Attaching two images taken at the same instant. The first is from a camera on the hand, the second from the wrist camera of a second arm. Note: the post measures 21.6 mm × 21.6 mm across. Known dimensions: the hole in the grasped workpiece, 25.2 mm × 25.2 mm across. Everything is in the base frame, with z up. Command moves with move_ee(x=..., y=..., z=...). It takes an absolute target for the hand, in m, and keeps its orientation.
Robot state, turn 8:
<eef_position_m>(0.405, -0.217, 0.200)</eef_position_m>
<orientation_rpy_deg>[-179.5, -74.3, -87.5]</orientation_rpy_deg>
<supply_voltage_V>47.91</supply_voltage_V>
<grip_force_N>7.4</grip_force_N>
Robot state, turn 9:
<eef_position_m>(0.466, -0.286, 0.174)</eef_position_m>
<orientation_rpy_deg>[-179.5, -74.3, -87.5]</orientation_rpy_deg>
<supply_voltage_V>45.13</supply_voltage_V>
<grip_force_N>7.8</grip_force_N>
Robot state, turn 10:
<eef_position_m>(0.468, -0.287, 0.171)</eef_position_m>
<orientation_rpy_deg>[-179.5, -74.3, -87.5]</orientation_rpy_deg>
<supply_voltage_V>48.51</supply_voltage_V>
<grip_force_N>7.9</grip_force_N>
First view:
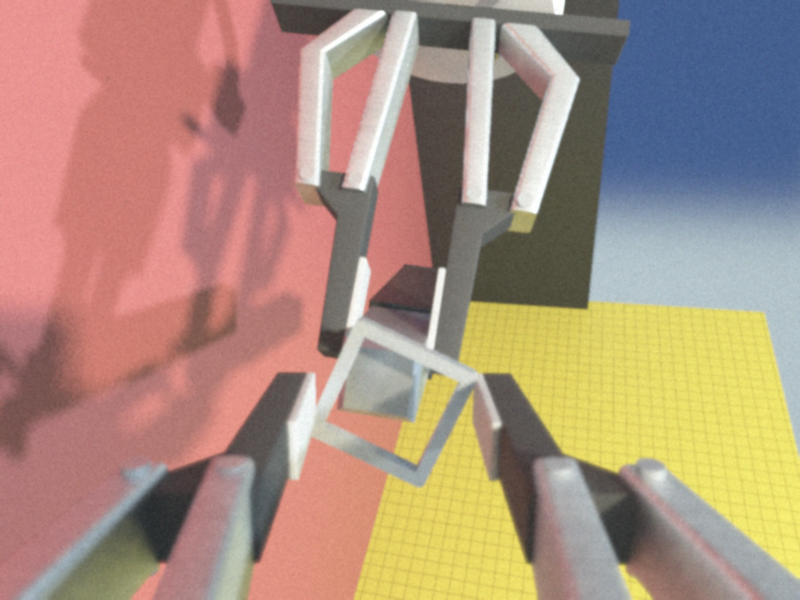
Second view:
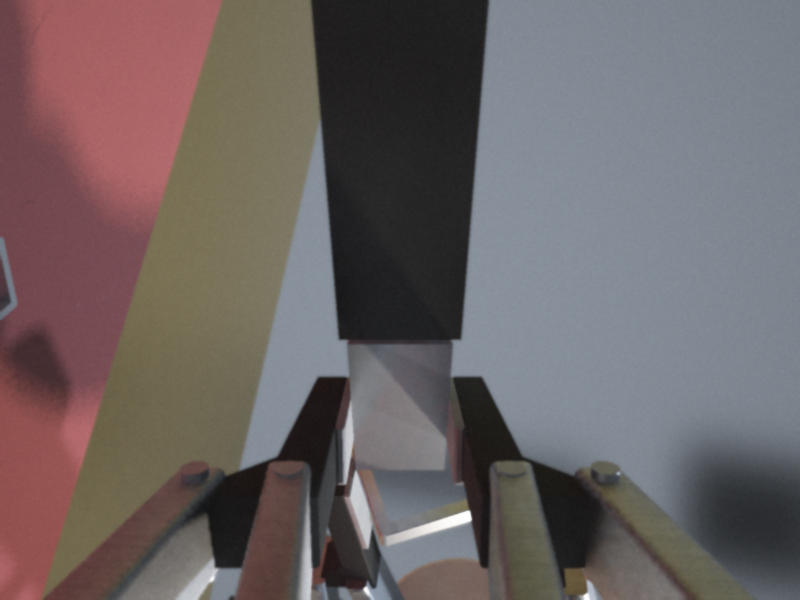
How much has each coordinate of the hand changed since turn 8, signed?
(0.063, -0.070, -0.029)
